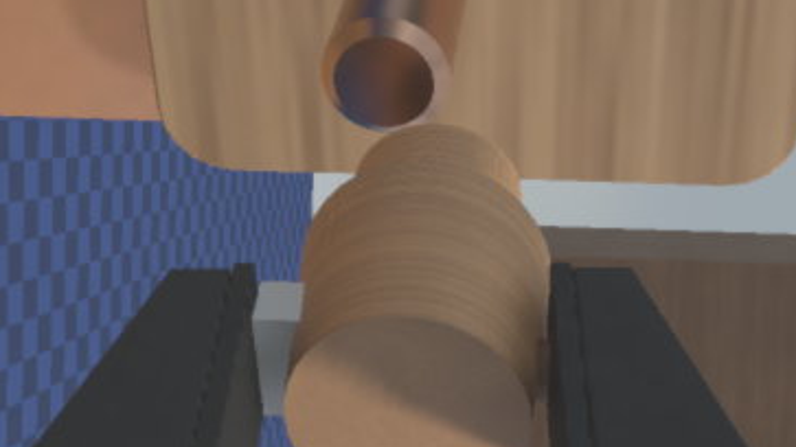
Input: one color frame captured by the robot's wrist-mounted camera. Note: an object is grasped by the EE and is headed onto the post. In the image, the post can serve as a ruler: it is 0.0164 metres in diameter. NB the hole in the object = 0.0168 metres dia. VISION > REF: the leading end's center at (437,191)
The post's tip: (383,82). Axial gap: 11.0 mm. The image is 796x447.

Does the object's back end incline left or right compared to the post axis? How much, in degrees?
Right, 2°
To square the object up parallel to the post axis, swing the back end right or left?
Left
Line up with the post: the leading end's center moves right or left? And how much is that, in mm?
Left, 9.4 mm
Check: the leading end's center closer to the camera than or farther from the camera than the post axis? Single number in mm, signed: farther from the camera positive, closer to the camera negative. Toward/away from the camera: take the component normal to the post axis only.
7.1
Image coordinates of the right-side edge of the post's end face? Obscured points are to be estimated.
(433,94)
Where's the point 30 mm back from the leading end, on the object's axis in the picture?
(416,360)
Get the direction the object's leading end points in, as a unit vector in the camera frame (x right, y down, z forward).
[0.01, -0.62, 0.79]
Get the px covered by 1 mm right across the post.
8.1
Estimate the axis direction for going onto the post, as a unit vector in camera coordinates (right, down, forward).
[0.02, -0.54, 0.84]
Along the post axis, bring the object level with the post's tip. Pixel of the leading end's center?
(445,147)
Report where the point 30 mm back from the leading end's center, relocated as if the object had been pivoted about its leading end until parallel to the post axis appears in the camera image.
(411,339)
